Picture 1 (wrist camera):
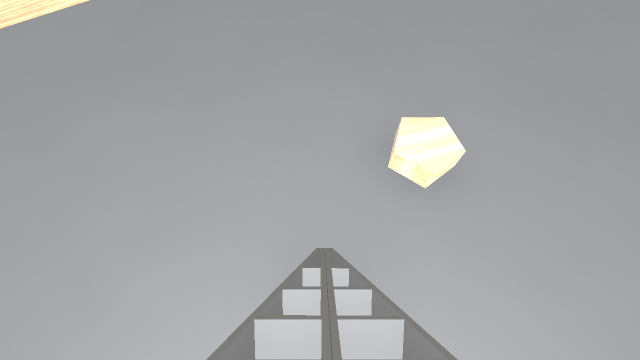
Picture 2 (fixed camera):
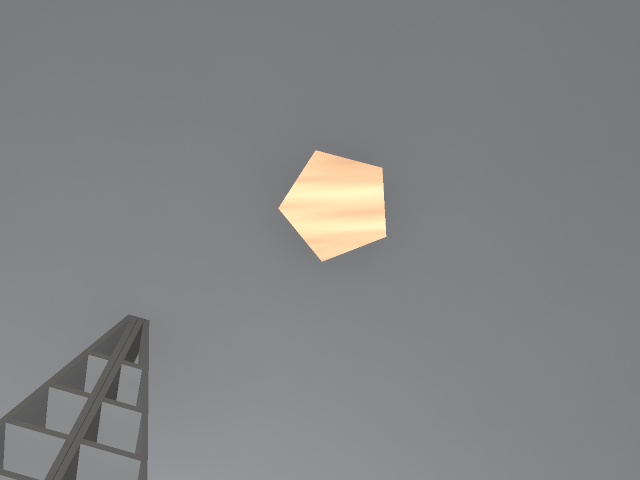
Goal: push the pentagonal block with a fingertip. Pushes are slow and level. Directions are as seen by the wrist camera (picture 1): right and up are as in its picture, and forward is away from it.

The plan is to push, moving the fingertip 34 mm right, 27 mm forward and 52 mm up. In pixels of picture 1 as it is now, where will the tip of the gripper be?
(390, 148)

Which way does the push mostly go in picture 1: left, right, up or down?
up

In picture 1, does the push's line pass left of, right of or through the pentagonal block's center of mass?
Left of it

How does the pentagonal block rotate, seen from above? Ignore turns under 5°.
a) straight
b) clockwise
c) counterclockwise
b
